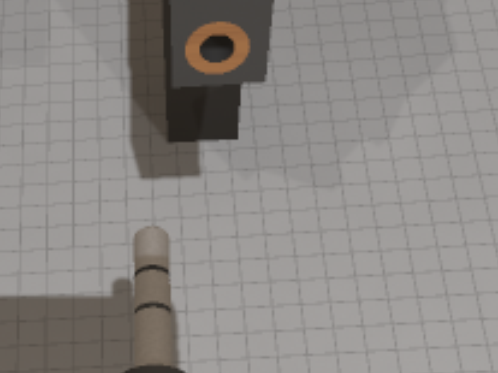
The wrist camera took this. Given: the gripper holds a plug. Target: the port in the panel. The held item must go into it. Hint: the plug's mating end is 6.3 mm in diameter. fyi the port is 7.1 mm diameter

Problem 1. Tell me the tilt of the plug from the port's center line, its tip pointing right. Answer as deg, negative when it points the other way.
0.0
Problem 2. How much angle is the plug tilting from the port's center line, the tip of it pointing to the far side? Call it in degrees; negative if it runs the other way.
0.0
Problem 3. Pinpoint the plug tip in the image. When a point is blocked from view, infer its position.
[151, 233]
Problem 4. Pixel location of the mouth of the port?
[217, 48]
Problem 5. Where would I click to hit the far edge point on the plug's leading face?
[152, 240]
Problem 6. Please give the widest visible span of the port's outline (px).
36 px
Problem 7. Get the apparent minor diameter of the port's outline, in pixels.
28 px
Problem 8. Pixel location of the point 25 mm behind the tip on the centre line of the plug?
[153, 355]
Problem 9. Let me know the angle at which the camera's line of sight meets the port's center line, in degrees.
43.2 degrees
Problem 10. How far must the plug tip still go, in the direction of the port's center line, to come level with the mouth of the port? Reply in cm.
4.33 cm
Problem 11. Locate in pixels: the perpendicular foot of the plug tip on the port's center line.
[227, 229]
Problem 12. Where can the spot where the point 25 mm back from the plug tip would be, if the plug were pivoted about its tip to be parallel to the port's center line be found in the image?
[153, 355]
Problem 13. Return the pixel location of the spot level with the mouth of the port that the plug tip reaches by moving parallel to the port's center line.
[148, 53]
